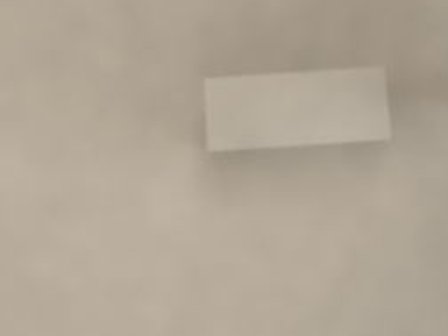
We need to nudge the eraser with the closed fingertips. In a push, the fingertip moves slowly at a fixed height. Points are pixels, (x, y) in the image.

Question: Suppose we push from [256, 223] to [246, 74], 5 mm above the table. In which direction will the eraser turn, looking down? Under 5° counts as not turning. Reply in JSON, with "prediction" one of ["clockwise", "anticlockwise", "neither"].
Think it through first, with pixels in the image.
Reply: In the image, it goes mostly up.
The center of mass is at [296, 109].
The push's line passes left of the center of mass.
Pushing up, left of the center of mass, turns it clockwise.
Answer: {"prediction": "clockwise"}
